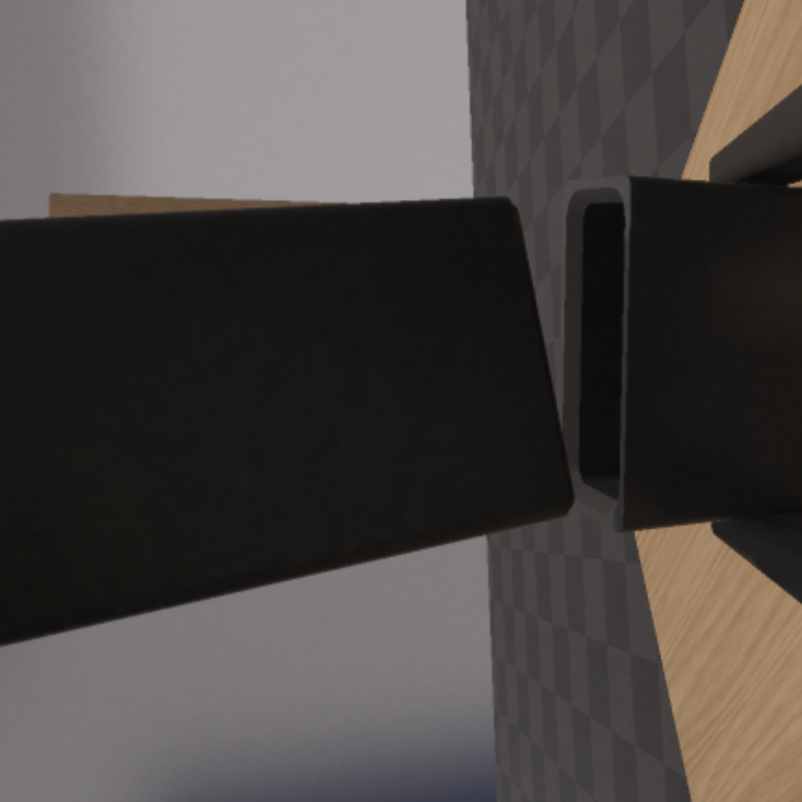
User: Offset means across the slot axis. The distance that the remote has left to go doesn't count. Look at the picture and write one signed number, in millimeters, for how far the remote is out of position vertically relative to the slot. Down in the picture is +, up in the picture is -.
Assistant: +1 mm
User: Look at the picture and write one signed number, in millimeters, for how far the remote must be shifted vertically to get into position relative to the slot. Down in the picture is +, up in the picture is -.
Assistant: -1 mm
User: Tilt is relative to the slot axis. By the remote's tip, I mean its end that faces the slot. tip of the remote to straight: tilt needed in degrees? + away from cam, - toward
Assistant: -3°
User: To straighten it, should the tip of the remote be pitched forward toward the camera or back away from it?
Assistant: The tip should be pitched forward toward the camera.
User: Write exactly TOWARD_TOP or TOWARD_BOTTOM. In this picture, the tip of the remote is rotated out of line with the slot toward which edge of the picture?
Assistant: TOWARD_TOP
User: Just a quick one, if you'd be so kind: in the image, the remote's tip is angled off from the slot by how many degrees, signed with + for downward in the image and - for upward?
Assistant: -6°
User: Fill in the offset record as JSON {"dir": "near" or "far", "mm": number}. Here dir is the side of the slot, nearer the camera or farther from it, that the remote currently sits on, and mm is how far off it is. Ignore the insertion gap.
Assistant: {"dir": "near", "mm": 9}
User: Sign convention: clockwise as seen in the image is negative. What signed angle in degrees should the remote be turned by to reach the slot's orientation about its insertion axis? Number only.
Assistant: -16
